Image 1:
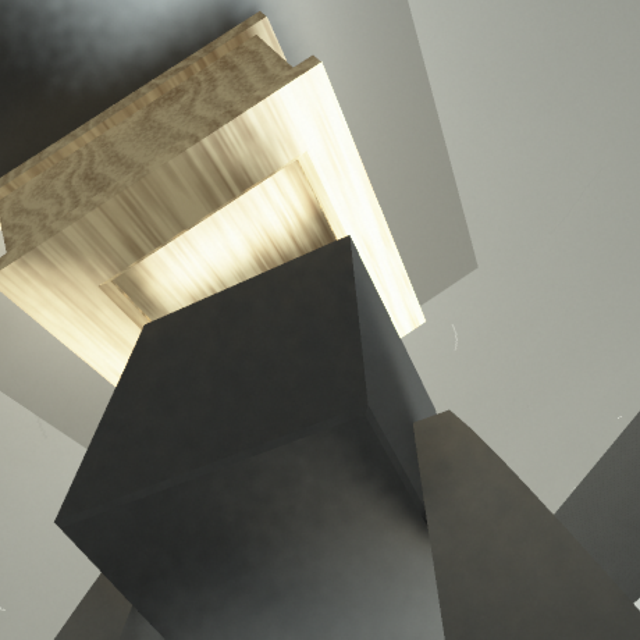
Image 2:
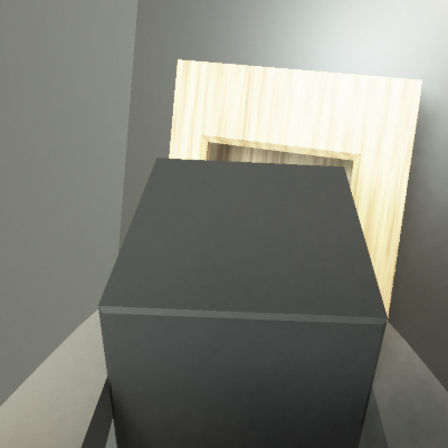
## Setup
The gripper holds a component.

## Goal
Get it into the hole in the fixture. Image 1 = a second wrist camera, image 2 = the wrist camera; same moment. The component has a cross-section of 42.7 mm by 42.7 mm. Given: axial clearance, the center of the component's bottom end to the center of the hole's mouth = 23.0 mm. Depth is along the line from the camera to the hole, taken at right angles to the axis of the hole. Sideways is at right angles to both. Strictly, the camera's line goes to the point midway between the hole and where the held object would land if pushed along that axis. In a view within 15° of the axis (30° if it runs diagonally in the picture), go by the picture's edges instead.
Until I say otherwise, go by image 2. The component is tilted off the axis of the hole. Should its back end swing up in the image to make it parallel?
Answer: yes
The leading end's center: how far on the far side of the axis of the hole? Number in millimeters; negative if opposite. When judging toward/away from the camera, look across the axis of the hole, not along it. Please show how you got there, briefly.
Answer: Image 2: leading end at (247, 237), hole at (267, 225)
Image 1: leading end at (295, 366), hole at (254, 291)
Let g be the gap along the axis, d the offset away from image 2's camera, and s the offset downward in image 2
s ≈ -0.2 mm
In image 2 it looks 5.8 mm out along the axis: 0.32 g + 0.95 d = 5.8
In image 1 it looks 16.9 mm out along the axis: 0.7 g - 0.48 d - 0.53 s = 16.9
Solving: g = 22.9 mm, d = -1.6 mm
=> -1.6
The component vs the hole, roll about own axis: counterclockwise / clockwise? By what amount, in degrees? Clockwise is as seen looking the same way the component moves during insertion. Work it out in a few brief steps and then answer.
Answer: Across its leading end, its midline runs from (164, 233) to (330, 241)
Matched to the hole, that would run from (164, 233) to (330, 241)
So it's rolled about 0°
=> 0°
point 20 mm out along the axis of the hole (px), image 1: (291, 350)
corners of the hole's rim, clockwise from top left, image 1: (112, 286), (301, 163), (366, 294), (217, 393)
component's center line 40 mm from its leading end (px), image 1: (286, 523)
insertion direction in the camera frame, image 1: [-0.43, -0.61, 0.66]
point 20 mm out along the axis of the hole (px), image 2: (246, 238)
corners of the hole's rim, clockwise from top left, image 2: (205, 141), (353, 160), (332, 313), (191, 284)
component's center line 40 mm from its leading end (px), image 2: (241, 364)
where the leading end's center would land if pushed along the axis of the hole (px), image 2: (271, 222)
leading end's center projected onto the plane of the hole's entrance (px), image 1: (252, 296)
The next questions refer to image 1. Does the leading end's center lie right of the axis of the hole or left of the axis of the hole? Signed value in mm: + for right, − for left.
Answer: -1.0
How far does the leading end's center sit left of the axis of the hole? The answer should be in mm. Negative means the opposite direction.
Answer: 1.0
